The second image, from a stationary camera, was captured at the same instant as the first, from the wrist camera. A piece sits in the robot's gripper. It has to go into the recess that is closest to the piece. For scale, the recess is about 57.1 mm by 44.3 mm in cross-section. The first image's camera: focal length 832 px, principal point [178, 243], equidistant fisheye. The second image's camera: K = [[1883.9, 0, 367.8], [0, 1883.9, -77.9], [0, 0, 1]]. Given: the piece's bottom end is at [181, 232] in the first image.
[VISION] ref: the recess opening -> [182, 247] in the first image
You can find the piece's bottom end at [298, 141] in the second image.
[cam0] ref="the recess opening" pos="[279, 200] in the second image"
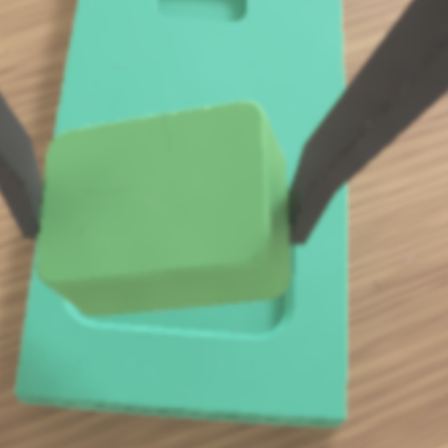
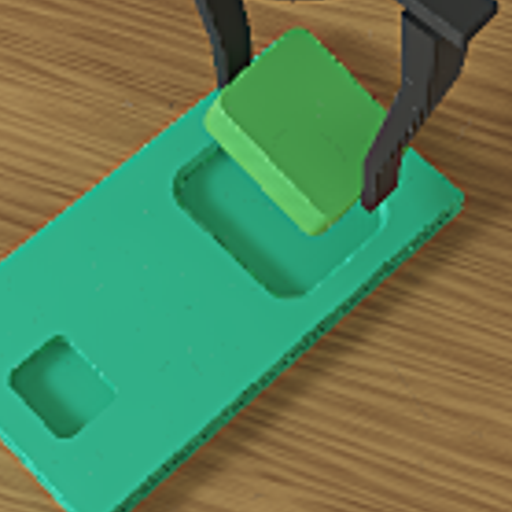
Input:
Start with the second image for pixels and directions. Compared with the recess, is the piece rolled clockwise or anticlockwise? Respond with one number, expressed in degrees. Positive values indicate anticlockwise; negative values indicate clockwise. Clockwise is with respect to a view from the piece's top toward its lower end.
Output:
3

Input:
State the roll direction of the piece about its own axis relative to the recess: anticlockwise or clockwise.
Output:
Anticlockwise

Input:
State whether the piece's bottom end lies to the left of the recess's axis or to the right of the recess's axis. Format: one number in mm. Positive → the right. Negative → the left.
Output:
6.4

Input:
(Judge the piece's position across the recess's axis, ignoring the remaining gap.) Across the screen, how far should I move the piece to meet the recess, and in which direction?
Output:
6.4 mm to the left

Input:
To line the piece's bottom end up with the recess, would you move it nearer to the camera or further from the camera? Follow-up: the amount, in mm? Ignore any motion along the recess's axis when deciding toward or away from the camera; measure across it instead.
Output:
Nearer, 5.1 mm

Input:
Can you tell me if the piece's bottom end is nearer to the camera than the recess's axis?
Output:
No

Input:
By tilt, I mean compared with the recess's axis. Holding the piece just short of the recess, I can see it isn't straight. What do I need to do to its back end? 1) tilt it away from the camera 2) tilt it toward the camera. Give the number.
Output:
1
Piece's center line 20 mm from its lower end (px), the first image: [151, 194]
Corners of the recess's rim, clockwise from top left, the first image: [86, 166], [290, 183], [285, 334], [65, 317]
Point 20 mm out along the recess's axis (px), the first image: [184, 215]
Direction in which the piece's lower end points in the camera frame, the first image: [0.32, 0.39, 0.86]
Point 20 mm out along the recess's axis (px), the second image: [278, 169]
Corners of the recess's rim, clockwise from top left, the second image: [167, 186], [269, 102], [392, 214], [290, 304]
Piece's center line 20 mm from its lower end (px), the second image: [313, 123]
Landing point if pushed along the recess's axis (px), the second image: [299, 185]
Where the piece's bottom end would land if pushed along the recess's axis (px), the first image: [178, 276]

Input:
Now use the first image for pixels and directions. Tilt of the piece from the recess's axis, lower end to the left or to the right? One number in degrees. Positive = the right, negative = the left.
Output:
20
